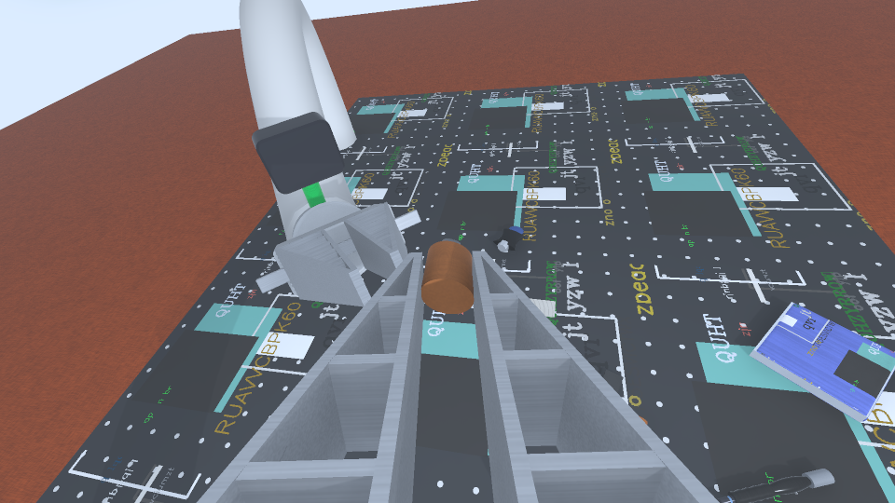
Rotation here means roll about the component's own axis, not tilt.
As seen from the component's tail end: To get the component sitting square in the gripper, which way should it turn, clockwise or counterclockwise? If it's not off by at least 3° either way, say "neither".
Counterclockwise
